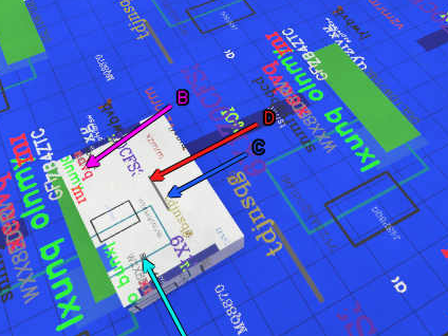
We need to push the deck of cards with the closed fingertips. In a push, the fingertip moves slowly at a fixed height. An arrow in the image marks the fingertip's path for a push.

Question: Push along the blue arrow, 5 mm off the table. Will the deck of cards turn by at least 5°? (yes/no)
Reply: no
